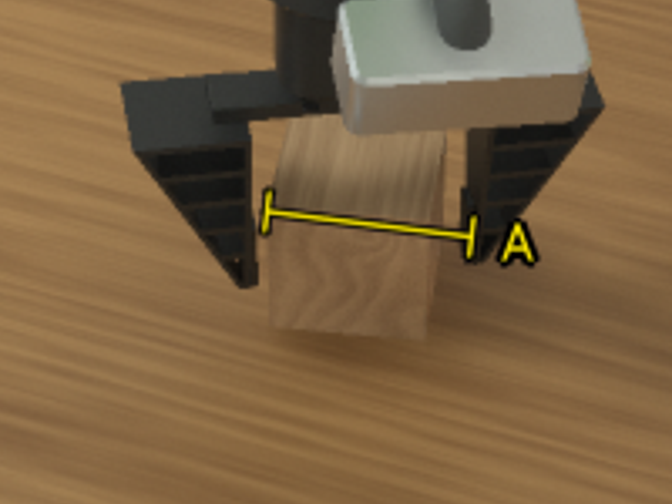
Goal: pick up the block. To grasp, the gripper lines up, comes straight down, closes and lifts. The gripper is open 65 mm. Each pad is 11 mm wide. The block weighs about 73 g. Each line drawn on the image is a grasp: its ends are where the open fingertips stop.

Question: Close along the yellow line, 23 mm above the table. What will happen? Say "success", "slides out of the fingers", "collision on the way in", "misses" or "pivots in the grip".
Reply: success
